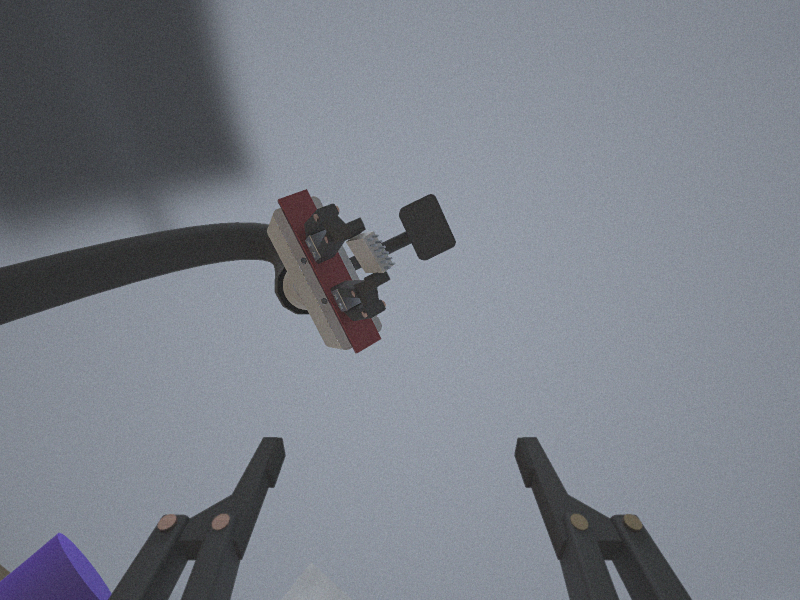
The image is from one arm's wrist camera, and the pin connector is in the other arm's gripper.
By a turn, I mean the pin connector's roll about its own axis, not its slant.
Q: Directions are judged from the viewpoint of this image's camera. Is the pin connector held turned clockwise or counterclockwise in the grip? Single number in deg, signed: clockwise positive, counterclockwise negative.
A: -9.9
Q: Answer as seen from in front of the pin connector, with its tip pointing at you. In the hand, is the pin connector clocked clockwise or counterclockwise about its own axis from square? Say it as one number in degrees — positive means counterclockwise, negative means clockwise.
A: 9.9
